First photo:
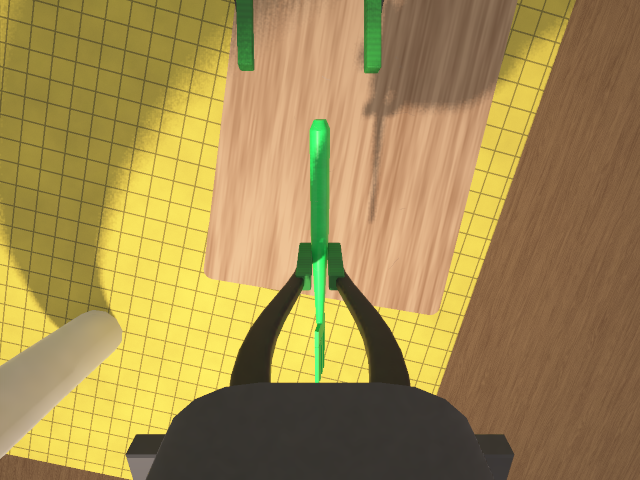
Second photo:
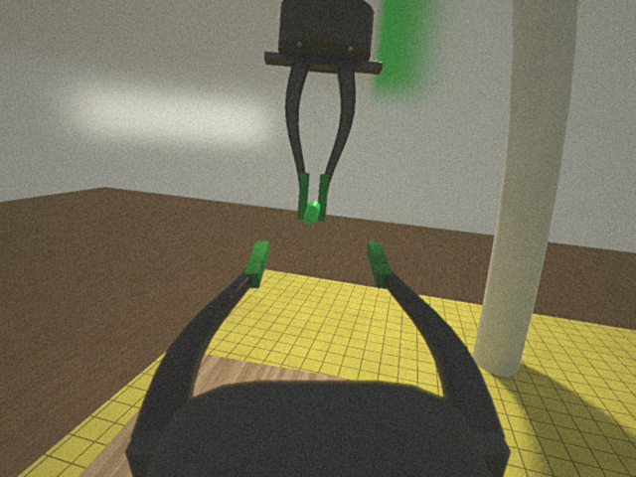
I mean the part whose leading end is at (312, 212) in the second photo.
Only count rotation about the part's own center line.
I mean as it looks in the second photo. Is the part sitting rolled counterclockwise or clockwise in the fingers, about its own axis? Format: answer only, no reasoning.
clockwise
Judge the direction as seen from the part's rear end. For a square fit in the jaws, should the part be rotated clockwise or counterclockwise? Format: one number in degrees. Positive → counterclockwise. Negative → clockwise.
-11.5
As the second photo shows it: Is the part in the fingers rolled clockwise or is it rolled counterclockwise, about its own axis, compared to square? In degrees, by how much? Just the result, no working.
clockwise, 11.5 deg
